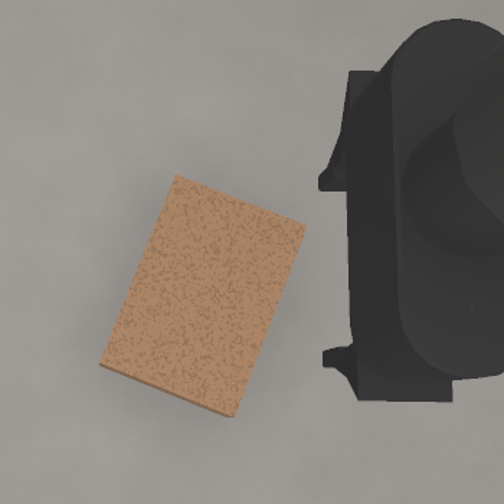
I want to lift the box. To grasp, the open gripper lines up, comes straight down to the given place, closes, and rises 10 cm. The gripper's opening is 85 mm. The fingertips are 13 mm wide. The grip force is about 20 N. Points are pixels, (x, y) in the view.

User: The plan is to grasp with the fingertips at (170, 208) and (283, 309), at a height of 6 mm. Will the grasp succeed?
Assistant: No.
